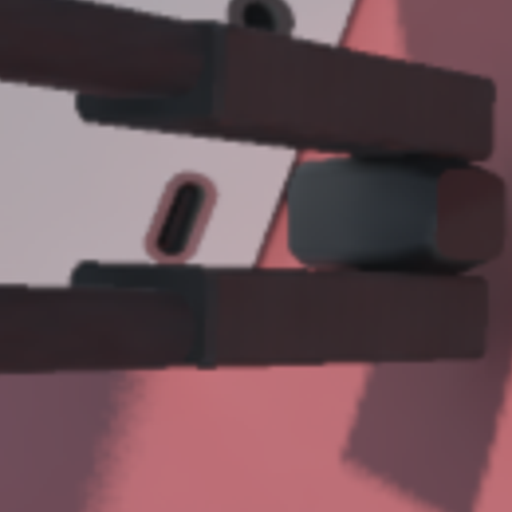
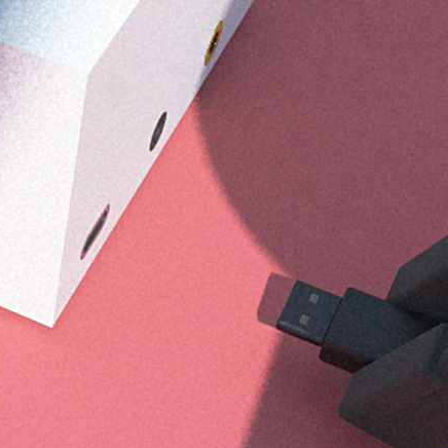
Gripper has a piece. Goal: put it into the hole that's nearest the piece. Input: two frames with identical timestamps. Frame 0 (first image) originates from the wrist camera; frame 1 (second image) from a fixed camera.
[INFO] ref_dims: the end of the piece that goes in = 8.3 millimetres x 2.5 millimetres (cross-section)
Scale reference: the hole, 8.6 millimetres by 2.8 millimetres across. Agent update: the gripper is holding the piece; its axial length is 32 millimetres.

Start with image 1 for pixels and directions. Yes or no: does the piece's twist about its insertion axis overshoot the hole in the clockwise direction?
No
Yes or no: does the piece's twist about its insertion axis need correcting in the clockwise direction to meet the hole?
Yes
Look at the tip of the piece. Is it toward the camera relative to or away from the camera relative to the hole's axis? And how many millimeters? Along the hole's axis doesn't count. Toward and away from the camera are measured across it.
toward, 1 mm
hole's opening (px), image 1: (181, 218)
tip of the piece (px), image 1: (300, 215)
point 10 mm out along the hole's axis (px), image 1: (220, 218)
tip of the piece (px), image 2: (285, 304)
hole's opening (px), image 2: (95, 231)
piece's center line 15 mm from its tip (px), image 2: (387, 344)
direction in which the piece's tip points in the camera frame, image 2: [-0.89, -0.38, 0.27]
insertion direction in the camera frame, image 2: [-0.89, -0.38, 0.27]
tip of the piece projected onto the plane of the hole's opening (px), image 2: (95, 228)
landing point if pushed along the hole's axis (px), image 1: (174, 216)
